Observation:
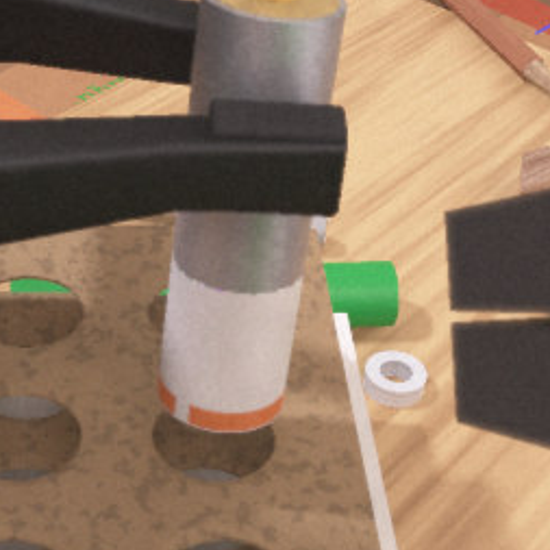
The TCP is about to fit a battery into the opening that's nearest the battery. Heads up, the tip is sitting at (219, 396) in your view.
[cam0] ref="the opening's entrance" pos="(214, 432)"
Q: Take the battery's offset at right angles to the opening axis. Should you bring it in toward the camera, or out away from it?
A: Out away from it
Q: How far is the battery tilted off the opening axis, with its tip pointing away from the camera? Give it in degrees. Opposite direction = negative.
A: -8
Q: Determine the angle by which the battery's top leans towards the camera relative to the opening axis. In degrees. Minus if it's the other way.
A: -8
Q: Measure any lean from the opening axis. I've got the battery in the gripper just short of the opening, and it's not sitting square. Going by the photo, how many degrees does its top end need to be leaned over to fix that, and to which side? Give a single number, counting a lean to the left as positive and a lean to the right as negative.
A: 2°
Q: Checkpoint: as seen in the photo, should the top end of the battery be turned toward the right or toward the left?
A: left
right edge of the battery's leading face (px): (282, 404)
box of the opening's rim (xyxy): [152, 391, 275, 477]
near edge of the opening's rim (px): (209, 477)
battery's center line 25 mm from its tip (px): (237, 267)
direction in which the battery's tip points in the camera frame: [-0.11, 0.87, 0.49]
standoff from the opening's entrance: 11.8 mm
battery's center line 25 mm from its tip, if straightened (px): (231, 279)
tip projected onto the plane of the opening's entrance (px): (214, 446)
